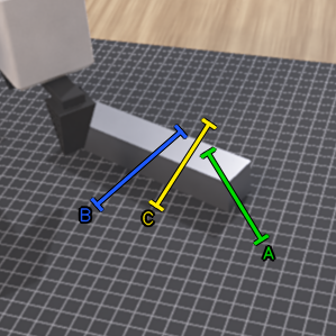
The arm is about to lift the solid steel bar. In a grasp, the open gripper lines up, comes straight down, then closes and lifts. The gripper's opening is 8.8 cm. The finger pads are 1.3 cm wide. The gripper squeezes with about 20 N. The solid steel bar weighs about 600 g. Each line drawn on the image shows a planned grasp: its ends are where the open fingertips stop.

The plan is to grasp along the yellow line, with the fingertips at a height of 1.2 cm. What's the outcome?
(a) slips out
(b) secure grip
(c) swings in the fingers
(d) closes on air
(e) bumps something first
c
